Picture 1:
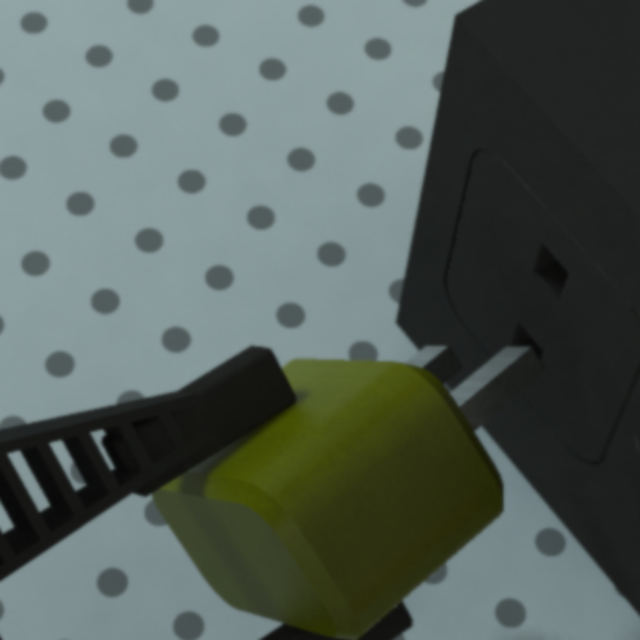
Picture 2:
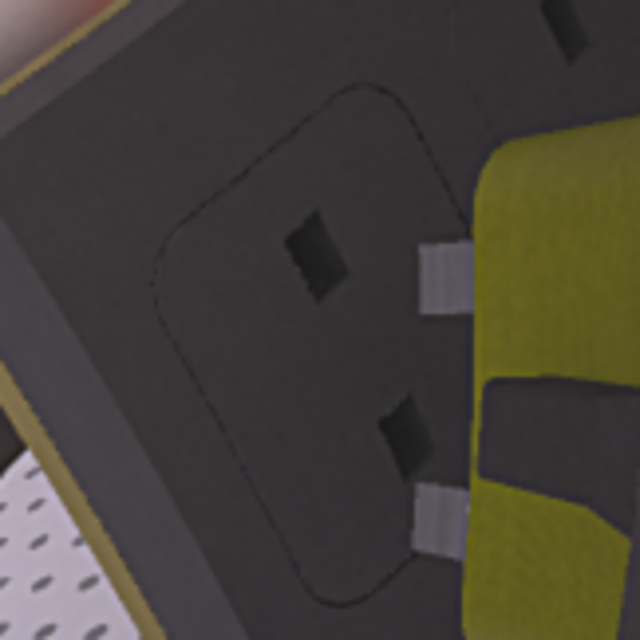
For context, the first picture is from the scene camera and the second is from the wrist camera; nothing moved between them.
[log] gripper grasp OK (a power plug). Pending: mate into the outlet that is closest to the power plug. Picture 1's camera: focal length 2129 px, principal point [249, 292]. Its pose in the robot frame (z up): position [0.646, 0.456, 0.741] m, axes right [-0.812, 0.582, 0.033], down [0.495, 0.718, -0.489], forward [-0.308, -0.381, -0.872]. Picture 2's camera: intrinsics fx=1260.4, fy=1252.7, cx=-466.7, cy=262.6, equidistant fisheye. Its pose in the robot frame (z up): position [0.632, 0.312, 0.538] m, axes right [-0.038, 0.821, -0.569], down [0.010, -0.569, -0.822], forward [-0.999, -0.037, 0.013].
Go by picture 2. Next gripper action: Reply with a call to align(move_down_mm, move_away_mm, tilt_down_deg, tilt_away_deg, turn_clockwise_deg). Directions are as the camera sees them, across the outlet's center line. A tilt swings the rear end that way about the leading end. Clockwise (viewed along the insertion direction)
align(-3.6, -2.9, 4, -5, -35)

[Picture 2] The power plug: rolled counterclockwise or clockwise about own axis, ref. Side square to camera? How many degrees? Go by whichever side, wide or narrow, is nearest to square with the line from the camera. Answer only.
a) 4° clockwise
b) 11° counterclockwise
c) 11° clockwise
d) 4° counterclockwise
d
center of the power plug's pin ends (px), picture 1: [486, 356]
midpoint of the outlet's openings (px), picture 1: [538, 313]
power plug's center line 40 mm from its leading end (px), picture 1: [271, 532]
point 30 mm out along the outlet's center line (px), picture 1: [364, 424]
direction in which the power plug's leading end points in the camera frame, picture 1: [0.74, -0.57, 0.35]
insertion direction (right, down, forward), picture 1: [0.82, -0.49, 0.31]
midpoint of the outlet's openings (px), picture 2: [367, 349]
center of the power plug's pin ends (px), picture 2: [430, 397]
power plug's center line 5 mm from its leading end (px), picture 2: [465, 399]
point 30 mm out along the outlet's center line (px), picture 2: [567, 376]
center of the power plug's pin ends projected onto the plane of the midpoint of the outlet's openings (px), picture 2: [383, 388]
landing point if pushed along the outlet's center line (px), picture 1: [531, 327]

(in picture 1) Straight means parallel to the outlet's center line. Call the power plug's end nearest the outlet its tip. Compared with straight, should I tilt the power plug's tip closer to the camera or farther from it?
Closer to the camera.

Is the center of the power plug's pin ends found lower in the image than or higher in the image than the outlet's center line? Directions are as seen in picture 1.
lower

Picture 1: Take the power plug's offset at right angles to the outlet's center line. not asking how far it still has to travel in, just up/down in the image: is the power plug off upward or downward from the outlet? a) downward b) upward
a
